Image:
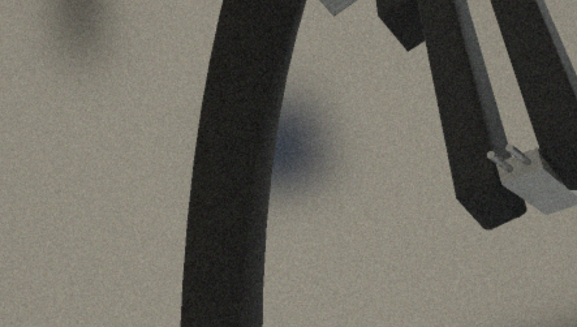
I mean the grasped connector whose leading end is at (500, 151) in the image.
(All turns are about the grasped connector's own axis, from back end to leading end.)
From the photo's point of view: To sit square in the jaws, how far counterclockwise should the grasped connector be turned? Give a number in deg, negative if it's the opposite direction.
6.8
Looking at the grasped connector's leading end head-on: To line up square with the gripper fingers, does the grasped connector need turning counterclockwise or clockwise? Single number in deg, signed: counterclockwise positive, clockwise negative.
6.8
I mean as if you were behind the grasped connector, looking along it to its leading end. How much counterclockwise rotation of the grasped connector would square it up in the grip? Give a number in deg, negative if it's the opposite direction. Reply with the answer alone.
-6.8
